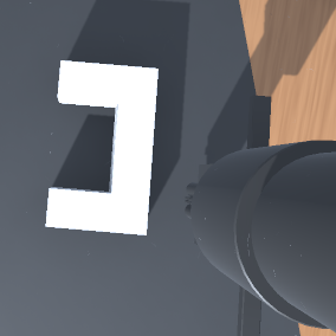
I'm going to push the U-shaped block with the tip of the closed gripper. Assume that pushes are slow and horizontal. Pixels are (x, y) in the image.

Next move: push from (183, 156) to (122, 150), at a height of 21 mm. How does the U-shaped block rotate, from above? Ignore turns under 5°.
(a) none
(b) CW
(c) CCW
a
